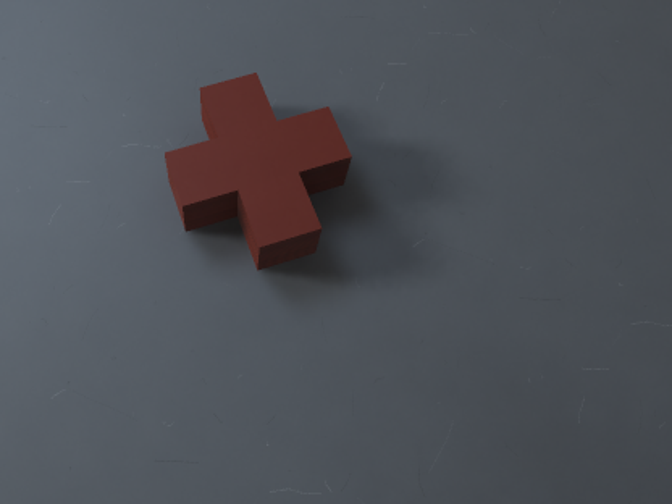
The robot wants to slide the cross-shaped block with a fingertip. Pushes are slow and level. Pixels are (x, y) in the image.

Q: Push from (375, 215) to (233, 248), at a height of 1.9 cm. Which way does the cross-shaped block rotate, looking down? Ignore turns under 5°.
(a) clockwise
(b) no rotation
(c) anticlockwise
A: a

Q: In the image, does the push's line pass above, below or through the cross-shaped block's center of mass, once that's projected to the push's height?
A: Below it

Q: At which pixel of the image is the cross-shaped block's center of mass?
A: (256, 169)

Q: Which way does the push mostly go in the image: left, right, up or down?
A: left
